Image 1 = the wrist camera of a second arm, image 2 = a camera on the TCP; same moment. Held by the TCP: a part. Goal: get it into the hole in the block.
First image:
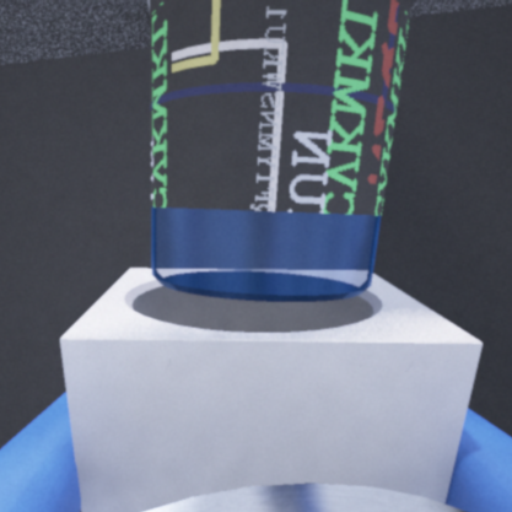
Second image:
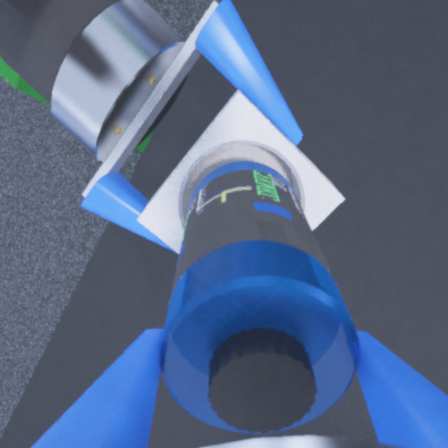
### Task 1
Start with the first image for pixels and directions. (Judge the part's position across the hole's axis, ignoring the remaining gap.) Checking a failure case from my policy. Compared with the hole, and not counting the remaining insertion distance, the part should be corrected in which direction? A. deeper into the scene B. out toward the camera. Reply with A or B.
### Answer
B
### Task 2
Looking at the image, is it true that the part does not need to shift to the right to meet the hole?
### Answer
Yes
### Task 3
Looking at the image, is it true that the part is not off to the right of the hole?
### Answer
No
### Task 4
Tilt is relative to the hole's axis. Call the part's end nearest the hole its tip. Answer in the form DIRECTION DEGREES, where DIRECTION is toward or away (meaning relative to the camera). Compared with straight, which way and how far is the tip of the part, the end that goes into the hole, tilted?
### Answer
toward 4
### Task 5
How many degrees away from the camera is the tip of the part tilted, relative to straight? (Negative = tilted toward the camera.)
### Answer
-4°
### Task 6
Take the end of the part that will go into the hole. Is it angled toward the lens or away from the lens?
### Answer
Toward the lens
